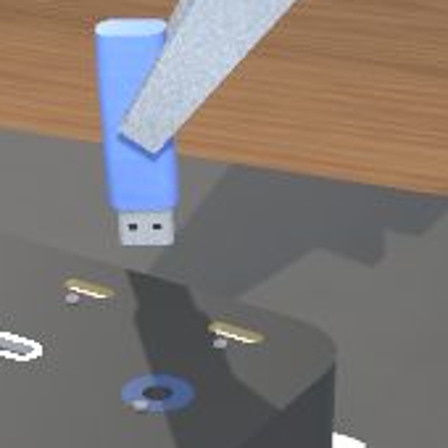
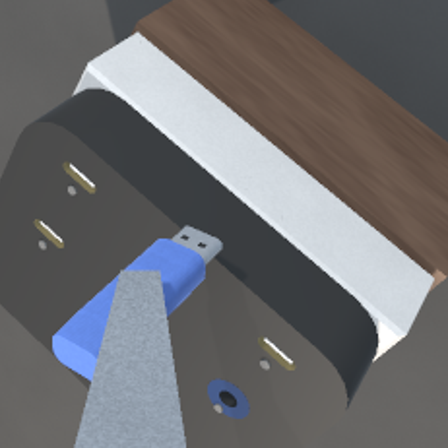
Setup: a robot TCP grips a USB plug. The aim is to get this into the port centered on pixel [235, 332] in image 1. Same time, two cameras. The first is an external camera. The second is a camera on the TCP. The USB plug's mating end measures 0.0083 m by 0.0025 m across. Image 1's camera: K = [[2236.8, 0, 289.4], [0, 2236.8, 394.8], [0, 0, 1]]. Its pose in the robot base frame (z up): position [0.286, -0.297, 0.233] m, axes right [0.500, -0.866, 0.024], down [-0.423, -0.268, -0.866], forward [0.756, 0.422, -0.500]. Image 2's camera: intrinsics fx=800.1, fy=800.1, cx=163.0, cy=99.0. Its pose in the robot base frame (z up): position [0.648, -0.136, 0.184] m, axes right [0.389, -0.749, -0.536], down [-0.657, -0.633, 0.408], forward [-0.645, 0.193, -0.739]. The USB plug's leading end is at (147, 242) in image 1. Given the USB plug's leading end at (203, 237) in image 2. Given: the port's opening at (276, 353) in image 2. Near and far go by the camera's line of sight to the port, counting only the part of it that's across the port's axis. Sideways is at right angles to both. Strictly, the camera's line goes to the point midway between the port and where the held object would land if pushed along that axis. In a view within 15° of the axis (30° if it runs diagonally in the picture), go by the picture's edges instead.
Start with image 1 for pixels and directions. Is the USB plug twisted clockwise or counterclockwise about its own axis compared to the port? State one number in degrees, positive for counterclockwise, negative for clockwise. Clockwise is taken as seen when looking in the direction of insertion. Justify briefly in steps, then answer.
Across its tip, its midline runs from (120, 243) to (174, 242)
Matched to the port, that would run from (124, 237) to (170, 248)
So it's rolled about 28° counterclockwise
Final answer: 28
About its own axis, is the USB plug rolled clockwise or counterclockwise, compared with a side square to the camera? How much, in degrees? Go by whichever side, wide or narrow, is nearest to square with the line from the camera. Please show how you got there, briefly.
Across its tip, its midline runs from (120, 243) to (174, 242)
Square to the camera, that would run from (120, 244) to (174, 240)
So it's rolled about 8° clockwise
Final answer: Clockwise, 8 degrees
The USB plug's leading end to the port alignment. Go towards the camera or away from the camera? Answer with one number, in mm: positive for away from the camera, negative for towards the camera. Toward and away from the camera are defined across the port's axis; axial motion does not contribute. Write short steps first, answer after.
Image 1: tip at (147, 242), port at (235, 332)
Image 2: tip at (203, 237), port at (276, 353)
Let g be the gap along the axis, d the offset away from image 1's camera, and s the offset to the right in image 1
s ≈ -13.0 mm
In image 1 it looks 13.4 mm out along the axis: 0.88 g + 0.48 d + 0.01 s = 13.4
In image 2 it looks -8.9 mm out along the axis: 0.76 g - 0.59 d - 0.26 s = -8.9
Solving: g = 2.4 mm, d = 23.9 mm
Final answer: -23.9
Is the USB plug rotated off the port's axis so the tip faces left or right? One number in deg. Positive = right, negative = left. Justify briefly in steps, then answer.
Tip at (147, 242)
30 mm back along its center line: (133, 57)
If it were straight, that would be at (145, 56)
The difference has a component of 12.7 px left
At about 6.93 px/mm, that's 12.7 / 6.93 = 1.8 mm
Its rear end leans asin(1.8 / 30) = 3° that way, so its tip points right
Final answer: 3
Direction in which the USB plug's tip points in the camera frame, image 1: [0.04, 0.86, 0.51]
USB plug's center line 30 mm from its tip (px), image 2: (97, 339)
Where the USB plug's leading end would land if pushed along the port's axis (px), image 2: (210, 229)
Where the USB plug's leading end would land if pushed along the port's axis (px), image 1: (147, 257)
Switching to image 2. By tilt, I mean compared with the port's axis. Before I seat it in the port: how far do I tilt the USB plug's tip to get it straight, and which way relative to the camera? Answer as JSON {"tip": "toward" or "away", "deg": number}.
{"tip": "away", "deg": 3}
